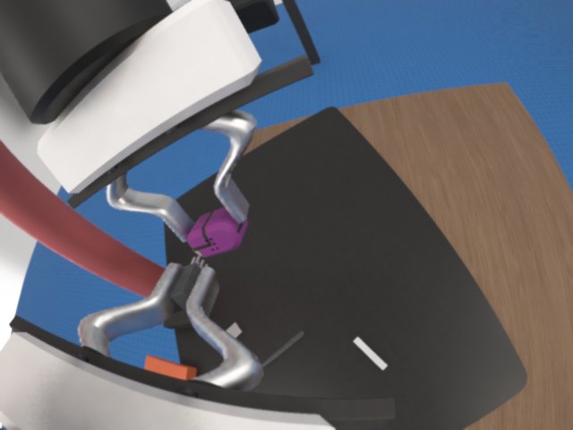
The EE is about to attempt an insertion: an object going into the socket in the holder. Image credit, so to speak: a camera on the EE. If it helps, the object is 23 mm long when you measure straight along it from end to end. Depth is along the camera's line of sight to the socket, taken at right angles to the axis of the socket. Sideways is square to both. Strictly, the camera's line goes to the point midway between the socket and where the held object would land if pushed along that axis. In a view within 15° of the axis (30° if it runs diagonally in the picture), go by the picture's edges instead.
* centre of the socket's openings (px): (211, 244)
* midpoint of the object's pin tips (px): (200, 261)
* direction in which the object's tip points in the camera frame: [0.03, -0.49, 0.87]
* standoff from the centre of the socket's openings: 1.05 cm
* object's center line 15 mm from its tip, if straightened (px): (187, 287)
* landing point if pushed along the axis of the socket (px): (208, 245)
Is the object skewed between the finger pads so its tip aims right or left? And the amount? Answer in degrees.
4.2° left
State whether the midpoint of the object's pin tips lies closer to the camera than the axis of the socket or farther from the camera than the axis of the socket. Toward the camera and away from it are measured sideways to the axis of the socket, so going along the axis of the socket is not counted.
farther
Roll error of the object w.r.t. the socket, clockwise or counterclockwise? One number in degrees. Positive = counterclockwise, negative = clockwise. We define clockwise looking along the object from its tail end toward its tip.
+3.3
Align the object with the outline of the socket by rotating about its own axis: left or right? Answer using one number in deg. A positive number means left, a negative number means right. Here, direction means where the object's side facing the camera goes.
-3.3
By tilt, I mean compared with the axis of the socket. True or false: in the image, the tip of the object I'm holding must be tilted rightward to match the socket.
True
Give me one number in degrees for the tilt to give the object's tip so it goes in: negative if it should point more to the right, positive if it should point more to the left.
-2.7°
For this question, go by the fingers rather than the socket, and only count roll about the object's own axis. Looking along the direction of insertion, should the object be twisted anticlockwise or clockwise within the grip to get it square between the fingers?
clockwise
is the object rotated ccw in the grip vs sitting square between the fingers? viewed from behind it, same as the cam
yes
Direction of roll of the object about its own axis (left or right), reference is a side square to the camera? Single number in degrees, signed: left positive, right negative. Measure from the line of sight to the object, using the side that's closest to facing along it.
-35.5
